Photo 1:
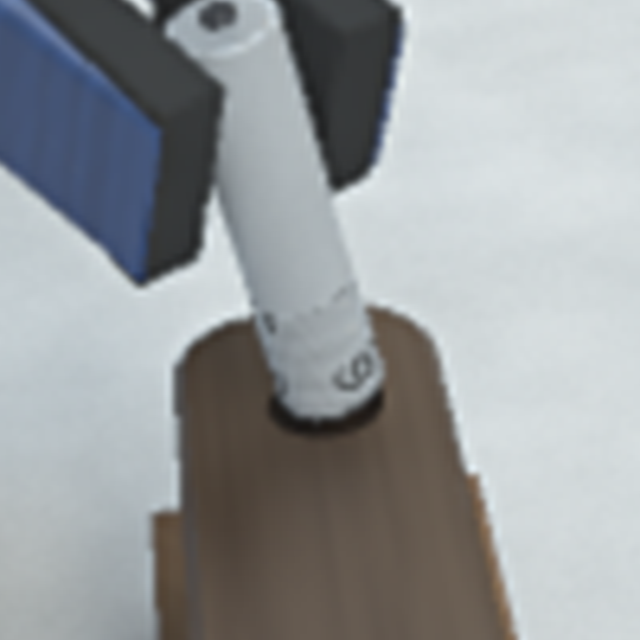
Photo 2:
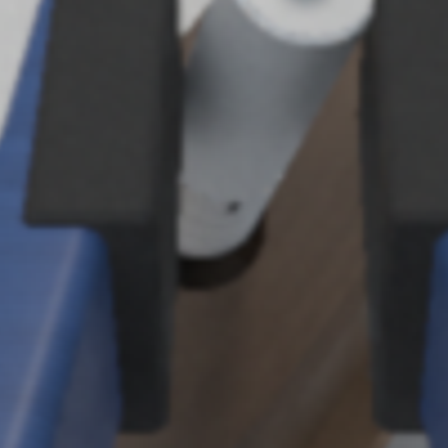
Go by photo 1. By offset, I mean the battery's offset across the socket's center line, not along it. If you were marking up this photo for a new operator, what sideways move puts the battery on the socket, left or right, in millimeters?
Left, 1 mm

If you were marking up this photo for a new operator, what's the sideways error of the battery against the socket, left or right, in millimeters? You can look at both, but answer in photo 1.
Right, 1 mm

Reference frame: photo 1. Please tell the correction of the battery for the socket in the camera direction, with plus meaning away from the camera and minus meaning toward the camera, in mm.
+1 mm

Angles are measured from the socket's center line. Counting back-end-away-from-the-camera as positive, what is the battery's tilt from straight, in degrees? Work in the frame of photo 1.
-6.7 degrees

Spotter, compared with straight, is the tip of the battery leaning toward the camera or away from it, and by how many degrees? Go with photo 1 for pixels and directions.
Away from the camera, 6.7°

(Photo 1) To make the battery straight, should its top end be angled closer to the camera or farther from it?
It should be angled farther from the camera.

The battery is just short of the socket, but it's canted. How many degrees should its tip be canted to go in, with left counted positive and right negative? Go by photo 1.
+9.2°

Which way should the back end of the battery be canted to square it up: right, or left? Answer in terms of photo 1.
It should be canted right.

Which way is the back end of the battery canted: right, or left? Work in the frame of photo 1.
It's canted left.
